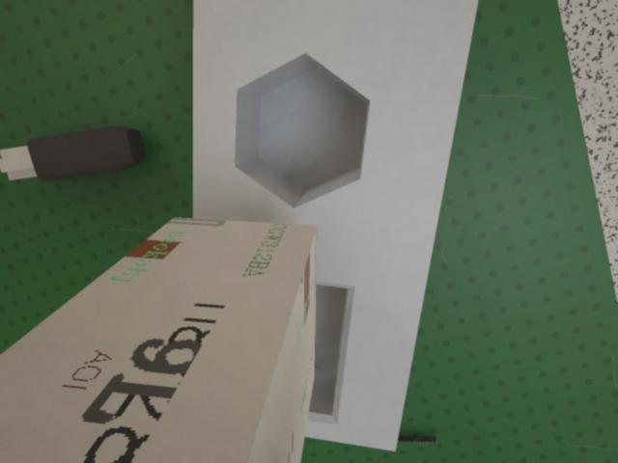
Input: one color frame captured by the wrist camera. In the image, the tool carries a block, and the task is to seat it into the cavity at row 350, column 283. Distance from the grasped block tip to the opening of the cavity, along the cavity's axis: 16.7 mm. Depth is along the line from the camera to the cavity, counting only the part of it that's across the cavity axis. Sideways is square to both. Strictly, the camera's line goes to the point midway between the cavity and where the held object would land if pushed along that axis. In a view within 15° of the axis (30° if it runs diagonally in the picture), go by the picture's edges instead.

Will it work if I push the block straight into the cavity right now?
Not yet. Swing the block's tail end 6° toward the camera, pivoting on its tip. Turn it 3° clockwise, as seen from its tail end. Shift the block 15.6 mm right and 21.9 mm away from the camera. Then push it straight in.

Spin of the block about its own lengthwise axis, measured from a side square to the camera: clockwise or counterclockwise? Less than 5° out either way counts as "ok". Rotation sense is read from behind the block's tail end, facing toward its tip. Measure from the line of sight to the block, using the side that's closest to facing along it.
Counterclockwise
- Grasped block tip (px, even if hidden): (249, 301)
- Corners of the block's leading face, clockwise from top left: (178, 219), (314, 227), (312, 373), (196, 361)
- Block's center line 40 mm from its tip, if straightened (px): (193, 395)
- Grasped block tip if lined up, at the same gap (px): (273, 381)
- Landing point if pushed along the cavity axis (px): (263, 278)
